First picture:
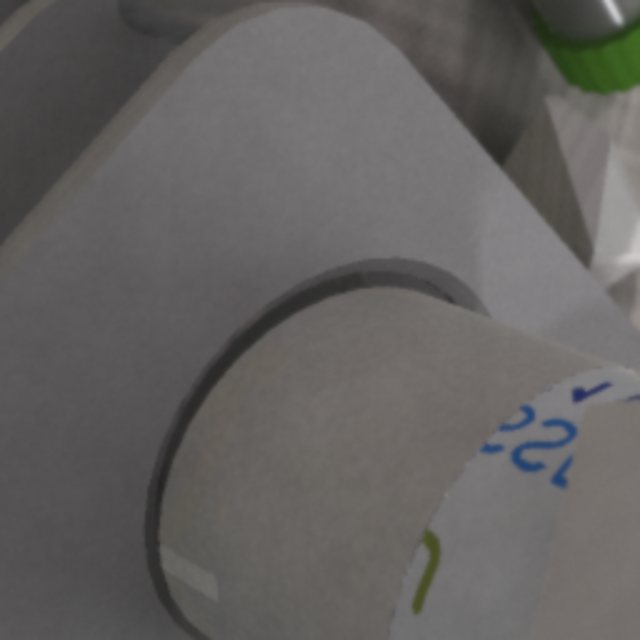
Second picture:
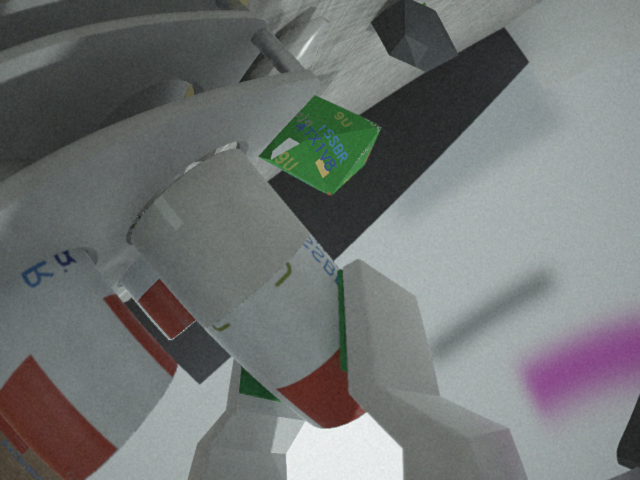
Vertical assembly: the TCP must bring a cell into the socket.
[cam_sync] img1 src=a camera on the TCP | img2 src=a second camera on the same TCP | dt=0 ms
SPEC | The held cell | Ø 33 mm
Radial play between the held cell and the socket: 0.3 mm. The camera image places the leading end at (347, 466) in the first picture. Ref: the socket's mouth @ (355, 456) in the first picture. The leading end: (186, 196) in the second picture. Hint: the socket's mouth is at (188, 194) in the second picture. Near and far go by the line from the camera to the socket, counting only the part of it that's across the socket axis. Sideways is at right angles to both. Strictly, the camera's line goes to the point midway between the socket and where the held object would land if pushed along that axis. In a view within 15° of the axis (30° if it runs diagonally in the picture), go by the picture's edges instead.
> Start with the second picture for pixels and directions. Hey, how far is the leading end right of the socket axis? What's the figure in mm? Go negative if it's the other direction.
-1

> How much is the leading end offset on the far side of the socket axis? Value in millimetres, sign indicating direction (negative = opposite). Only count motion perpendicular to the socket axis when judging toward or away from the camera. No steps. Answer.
-1

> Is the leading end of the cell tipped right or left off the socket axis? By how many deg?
0°
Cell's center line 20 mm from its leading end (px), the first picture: (515, 548)
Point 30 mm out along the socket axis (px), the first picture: (621, 584)
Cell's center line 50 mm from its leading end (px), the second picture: (324, 351)
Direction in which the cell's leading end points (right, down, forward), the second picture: [-0.63, -0.76, -0.15]
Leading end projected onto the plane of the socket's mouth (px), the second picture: (185, 195)
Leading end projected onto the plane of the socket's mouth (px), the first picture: (345, 465)

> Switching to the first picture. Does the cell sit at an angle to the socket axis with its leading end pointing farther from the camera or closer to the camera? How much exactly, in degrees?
Farther, 1°
